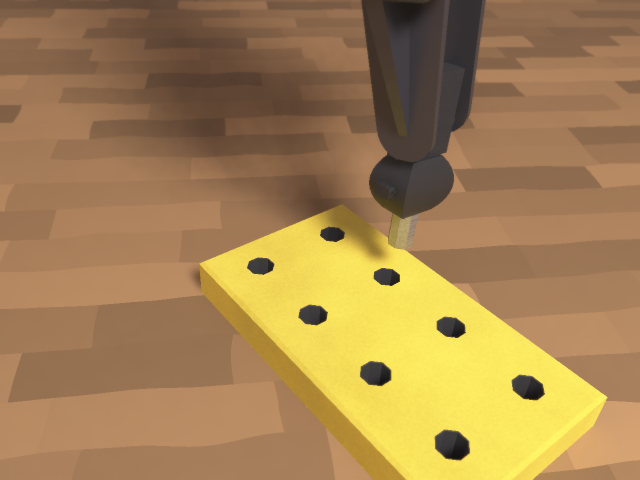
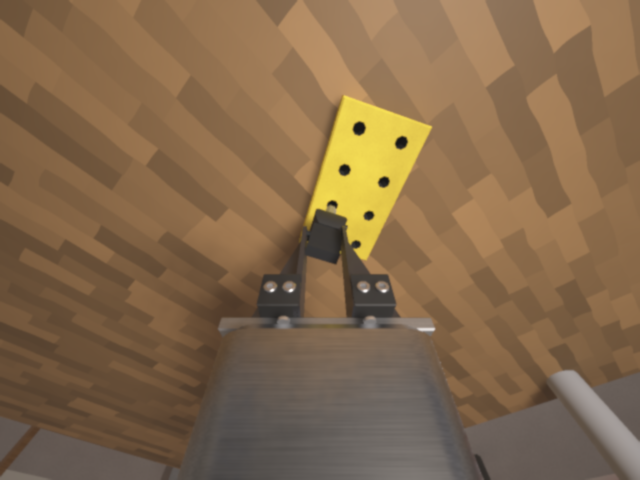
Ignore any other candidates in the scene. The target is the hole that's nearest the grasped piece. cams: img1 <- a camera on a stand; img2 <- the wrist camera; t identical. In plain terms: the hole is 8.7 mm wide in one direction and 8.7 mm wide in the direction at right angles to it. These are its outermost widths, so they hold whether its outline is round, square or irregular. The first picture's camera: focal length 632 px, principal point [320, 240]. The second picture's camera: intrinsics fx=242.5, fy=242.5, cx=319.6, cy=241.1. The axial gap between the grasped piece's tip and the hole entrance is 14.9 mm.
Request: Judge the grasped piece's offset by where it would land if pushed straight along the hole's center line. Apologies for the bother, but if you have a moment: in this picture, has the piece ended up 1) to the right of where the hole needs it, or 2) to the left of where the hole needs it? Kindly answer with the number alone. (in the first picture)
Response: 1

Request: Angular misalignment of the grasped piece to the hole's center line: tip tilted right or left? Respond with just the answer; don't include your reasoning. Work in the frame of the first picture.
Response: left

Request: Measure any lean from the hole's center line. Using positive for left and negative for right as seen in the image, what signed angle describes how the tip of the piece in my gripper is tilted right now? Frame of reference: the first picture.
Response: 2°

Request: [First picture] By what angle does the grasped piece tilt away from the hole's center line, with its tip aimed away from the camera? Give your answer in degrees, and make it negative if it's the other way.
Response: -7
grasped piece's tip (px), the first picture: [399, 243]
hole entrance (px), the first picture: [386, 276]
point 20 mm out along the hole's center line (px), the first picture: [393, 231]
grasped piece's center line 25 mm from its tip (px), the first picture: [412, 176]
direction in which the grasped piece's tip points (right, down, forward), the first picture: [-0.10, 0.85, 0.51]
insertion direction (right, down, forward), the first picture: [-0.04, 0.79, 0.61]
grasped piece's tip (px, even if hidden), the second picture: [330, 210]
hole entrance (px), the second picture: [332, 205]
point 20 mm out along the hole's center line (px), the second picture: [333, 215]
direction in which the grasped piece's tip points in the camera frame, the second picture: [0.12, -0.53, 0.84]
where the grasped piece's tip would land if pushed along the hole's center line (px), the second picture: [330, 202]
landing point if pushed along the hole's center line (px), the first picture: [394, 276]

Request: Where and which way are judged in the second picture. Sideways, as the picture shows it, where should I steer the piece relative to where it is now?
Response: Further right

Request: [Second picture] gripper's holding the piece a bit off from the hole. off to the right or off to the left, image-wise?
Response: to the left
